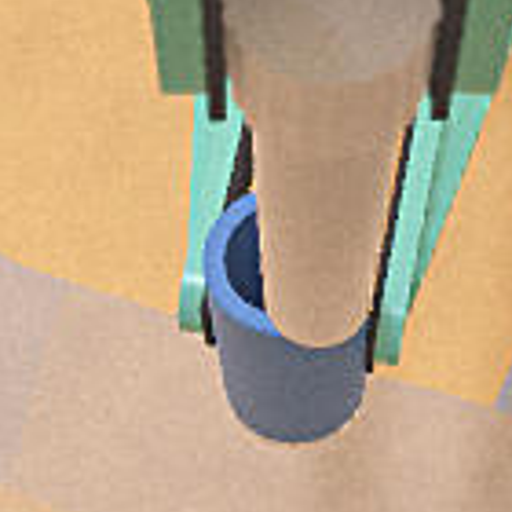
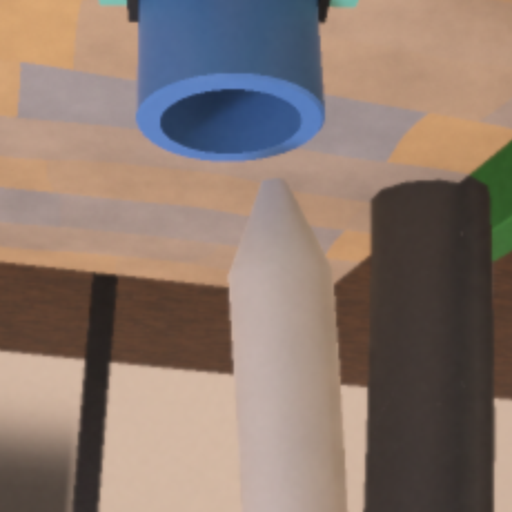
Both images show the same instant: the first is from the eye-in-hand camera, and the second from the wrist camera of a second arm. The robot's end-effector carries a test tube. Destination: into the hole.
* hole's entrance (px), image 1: (287, 257)
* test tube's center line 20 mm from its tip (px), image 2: (285, 349)
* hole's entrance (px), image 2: (230, 123)
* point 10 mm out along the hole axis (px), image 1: (284, 221)
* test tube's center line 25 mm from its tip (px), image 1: (319, 259)
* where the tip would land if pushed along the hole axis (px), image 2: (273, 158)
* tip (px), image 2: (273, 181)
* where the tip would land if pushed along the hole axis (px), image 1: (316, 330)
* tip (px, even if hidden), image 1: (316, 320)
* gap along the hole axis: 3.1 mm
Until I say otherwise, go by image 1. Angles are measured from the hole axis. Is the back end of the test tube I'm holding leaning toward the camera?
Yes.
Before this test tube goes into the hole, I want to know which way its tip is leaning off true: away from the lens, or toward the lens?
Away from the lens
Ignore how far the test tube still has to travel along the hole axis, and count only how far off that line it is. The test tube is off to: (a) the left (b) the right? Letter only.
b
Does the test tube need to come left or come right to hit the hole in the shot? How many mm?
Left, 3.2 mm
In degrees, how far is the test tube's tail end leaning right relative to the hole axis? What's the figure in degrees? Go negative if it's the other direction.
1
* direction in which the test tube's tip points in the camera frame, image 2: [-0.05, -0.99, 0.14]
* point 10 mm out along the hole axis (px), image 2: (232, 206)
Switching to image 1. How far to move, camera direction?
10.1 mm away from the camera.
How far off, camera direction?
10.1 mm too close to the camera.
